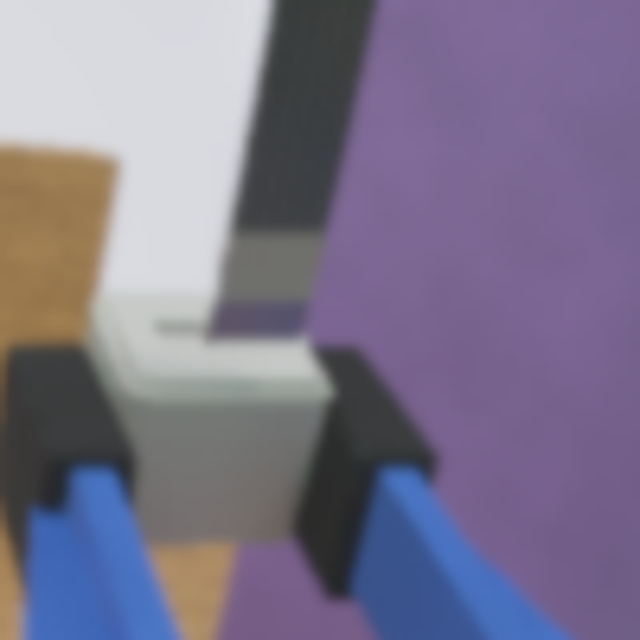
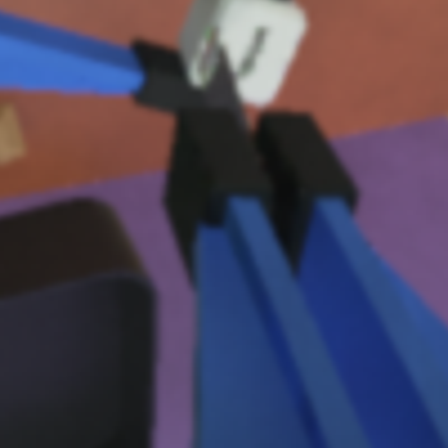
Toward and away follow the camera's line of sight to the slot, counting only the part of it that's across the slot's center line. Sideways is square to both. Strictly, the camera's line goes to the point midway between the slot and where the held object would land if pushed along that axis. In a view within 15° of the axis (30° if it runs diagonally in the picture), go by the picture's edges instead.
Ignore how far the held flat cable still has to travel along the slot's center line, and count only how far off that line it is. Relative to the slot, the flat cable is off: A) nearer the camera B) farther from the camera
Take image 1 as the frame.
A
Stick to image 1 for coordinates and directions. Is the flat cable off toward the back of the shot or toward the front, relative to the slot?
Toward the front
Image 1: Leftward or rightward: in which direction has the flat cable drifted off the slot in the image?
Rightward
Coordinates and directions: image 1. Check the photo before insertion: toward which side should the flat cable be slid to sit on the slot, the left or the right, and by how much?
The left, 3.5 mm
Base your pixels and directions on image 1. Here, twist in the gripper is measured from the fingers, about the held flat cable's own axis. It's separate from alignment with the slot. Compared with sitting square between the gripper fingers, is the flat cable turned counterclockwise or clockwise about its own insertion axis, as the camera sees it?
Clockwise
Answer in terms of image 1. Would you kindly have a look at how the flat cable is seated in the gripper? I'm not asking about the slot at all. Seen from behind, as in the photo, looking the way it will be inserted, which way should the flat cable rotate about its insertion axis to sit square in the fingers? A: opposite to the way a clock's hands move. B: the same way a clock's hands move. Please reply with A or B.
A
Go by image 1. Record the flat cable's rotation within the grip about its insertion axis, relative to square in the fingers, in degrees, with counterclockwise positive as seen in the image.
-14°
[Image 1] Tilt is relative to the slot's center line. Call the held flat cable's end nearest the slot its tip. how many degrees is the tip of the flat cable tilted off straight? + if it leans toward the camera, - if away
-5°
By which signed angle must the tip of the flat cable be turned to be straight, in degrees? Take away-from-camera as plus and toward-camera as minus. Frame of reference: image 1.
-5°
